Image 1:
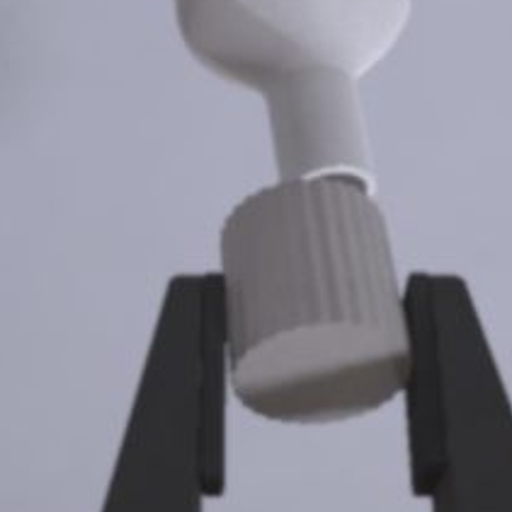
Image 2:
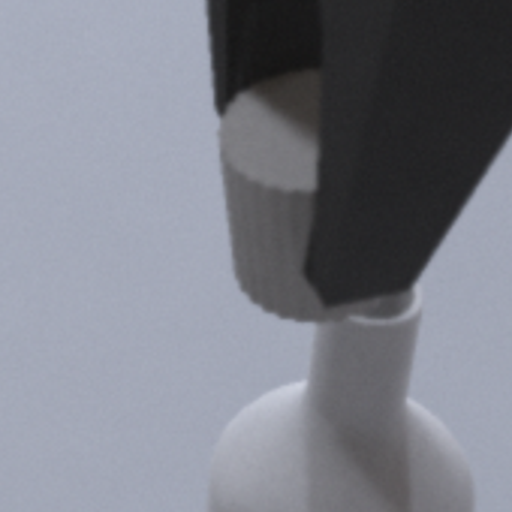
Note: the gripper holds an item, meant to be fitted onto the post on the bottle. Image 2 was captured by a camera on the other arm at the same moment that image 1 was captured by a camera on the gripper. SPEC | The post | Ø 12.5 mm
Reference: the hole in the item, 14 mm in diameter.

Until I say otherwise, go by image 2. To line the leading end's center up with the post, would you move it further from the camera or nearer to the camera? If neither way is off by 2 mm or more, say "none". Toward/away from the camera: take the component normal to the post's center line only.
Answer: Further
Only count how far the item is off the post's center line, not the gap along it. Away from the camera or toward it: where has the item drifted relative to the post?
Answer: Toward it
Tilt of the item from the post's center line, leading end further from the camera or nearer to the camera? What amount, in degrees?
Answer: Further, 8 degrees
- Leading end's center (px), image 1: (302, 235)
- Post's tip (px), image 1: (329, 193)
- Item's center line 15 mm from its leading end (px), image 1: (317, 340)
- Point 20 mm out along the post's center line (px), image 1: (355, 332)
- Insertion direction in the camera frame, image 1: [-0.13, -0.86, 0.50]
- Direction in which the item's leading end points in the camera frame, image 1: [-0.08, -0.75, 0.66]
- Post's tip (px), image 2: (371, 291)
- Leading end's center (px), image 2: (319, 260)
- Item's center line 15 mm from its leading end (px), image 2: (311, 161)
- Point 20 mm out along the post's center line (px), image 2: (393, 155)
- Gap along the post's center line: 11.6 mm
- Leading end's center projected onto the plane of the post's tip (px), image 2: (309, 338)
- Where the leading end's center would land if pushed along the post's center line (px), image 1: (288, 153)
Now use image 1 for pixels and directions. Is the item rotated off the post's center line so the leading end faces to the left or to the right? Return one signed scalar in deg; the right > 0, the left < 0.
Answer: 1
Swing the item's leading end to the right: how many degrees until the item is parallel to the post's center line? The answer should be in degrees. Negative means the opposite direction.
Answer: -1
